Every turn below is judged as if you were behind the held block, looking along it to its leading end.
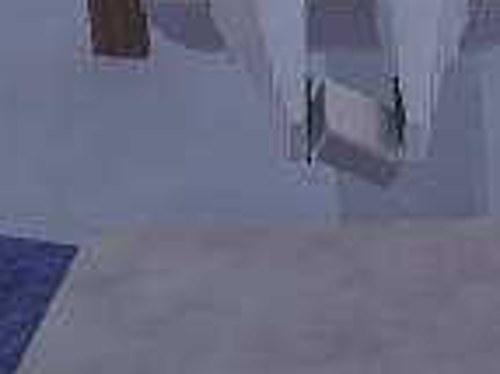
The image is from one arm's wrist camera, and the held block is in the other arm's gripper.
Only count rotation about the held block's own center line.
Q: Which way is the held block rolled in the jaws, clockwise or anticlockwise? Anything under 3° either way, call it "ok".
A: anticlockwise

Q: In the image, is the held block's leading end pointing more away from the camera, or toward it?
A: toward
